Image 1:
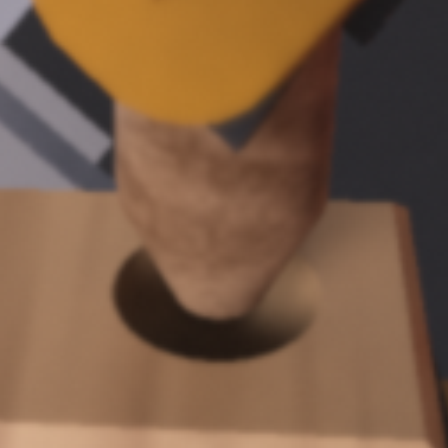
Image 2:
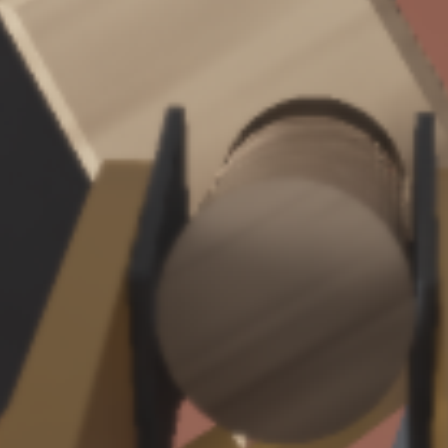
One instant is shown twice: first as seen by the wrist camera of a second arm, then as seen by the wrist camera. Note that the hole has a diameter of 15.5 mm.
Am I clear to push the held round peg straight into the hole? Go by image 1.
Yes. It's lined up and straight, so guide it straight in.
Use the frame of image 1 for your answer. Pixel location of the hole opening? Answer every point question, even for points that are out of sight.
(216, 289)
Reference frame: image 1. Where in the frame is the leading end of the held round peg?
(219, 288)
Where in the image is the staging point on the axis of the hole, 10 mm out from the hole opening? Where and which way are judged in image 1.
(220, 178)
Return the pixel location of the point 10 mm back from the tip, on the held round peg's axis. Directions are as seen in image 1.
(222, 176)
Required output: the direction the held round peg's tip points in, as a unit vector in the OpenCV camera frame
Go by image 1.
[-0.02, 0.88, 0.48]
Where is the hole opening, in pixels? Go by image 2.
(313, 191)
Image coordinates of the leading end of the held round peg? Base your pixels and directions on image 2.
(314, 193)
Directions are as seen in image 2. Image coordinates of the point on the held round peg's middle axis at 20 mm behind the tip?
(302, 244)
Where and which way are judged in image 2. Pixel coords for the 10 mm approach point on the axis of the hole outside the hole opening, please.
(307, 214)
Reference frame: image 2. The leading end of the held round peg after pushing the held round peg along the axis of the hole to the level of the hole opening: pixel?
(314, 193)
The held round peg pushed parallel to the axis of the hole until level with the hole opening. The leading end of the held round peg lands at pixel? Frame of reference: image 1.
(219, 289)
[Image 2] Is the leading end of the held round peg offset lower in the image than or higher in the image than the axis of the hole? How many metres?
lower, 0.0002 m
